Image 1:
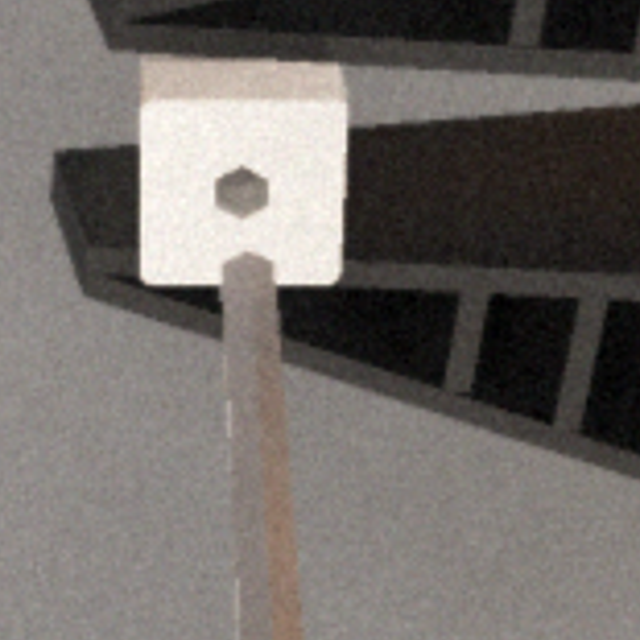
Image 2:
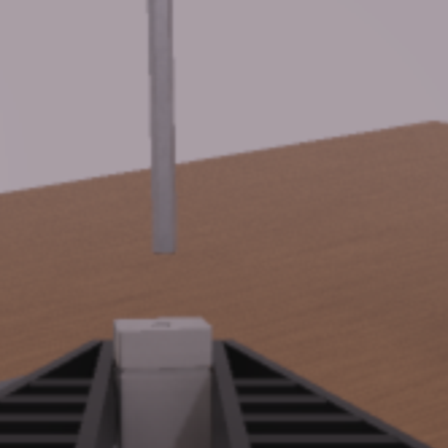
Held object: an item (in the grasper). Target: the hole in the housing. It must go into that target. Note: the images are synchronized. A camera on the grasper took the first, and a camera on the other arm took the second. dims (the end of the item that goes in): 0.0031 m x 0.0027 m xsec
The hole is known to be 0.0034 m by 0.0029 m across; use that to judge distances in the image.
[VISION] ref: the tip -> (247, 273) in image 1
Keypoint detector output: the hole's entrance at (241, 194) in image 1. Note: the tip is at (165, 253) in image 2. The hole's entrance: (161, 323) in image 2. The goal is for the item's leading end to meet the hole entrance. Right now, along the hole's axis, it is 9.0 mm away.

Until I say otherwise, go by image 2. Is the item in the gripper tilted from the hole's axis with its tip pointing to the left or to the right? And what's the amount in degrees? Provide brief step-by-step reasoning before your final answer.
Tip at (165, 253)
30 mm back along its center line: (160, 11)
If it were straight, that would be at (160, 11)
The difference has a component of 0.1 px to the left
At about 8.12 px/mm, that's 0.1 / 8.12 = 0.0 mm
Its tail end leans asin(0.0 / 30) = 0° that way
Final answer: 0 degrees

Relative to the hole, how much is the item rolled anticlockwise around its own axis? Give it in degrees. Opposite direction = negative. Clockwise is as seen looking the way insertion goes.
0
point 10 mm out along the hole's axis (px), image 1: (247, 295)
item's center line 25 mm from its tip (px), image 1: (266, 586)
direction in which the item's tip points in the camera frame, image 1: [0.00, -0.51, 0.86]
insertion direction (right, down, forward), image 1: [0.00, -0.51, 0.86]
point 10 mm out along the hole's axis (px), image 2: (159, 245)
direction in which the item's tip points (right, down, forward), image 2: [0.02, 1.00, 0.07]
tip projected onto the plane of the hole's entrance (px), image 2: (166, 323)
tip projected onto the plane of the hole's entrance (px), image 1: (241, 183)
